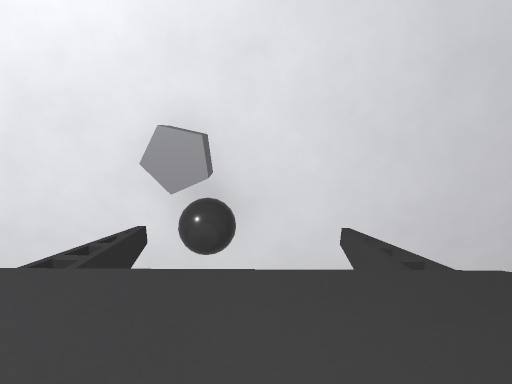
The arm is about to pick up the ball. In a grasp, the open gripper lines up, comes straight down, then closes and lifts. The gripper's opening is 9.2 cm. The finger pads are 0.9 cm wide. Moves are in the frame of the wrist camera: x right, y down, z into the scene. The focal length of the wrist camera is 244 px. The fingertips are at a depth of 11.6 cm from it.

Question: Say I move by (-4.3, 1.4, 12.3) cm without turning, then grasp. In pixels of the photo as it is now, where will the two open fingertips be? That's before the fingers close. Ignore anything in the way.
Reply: (159, 227) and (254, 228)

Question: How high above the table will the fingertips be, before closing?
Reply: 3.4 cm

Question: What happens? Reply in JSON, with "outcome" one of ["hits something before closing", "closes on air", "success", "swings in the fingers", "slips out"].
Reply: {"outcome": "success"}

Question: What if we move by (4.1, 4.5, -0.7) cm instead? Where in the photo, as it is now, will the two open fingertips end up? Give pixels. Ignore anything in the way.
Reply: (232, 340) and (437, 339)

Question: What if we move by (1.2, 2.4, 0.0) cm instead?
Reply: (172, 286) and (365, 286)

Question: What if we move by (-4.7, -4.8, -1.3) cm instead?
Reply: (18, 123) and (240, 128)

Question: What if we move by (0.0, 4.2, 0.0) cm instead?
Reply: (146, 324) and (340, 324)
